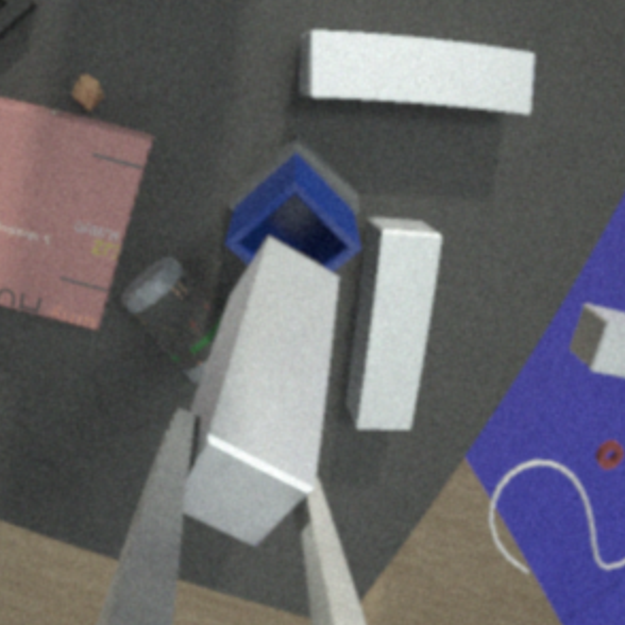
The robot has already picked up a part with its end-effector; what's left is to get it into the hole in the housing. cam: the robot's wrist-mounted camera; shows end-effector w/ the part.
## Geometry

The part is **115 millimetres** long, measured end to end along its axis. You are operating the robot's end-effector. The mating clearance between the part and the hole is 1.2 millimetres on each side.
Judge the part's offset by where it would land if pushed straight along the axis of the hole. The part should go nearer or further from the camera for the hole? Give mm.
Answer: Nearer, 3.1 mm.

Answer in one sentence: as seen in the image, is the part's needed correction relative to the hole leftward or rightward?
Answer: Its needed correction is rightward.

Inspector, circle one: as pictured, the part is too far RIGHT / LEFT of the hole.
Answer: Left

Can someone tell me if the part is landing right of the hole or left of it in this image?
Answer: It's landing left of it.

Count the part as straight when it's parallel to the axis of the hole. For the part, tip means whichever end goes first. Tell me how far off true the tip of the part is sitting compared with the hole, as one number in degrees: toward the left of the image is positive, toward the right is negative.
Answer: -5°

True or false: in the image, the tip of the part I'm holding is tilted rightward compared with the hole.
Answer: True

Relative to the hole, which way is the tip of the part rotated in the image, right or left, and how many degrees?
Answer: Right, 5 degrees

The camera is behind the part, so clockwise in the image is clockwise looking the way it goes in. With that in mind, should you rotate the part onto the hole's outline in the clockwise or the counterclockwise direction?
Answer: Rotate it in the clockwise direction.

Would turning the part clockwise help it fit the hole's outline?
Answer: Yes.

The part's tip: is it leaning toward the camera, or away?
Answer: toward

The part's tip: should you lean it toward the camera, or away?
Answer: away

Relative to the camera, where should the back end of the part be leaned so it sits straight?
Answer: Toward the camera
